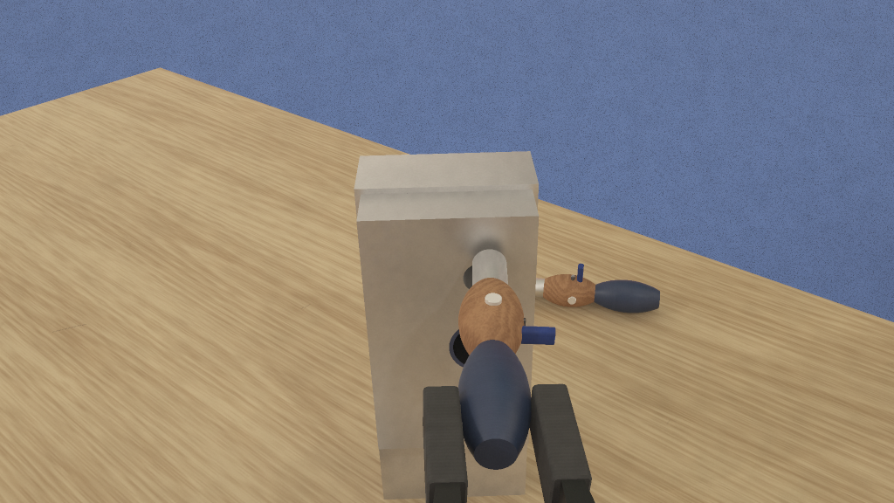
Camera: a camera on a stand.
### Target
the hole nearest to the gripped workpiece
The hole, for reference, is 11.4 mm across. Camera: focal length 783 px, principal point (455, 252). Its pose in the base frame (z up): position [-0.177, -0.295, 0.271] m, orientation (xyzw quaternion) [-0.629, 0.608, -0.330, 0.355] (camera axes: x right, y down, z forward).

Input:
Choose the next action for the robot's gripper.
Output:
Swing the gripped workpiece's back end 3° right, pivoting on its tip. Shift the gripped workpiece 3.5 mm left and 7.5 mm away from the camera. Then push it straight in.
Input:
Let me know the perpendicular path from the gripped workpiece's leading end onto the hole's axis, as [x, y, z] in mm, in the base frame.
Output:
[-0.2, 2.7, -7.8]
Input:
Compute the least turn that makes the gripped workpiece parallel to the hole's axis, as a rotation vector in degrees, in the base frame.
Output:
[0, 0, 3]
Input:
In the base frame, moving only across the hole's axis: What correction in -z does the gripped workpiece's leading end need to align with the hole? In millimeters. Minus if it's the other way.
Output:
7.8
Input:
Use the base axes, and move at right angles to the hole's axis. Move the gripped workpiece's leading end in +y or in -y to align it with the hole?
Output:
+y
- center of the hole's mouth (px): (480, 278)
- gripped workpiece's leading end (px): (489, 263)
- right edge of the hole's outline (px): (497, 276)
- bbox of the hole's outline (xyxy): [463, 263, 497, 292]
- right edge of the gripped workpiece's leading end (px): (505, 261)
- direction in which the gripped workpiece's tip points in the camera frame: [0.02, -0.53, 0.85]
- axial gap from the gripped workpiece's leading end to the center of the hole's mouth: 3.0 mm
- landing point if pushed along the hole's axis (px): (488, 258)
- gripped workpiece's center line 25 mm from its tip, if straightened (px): (494, 309)
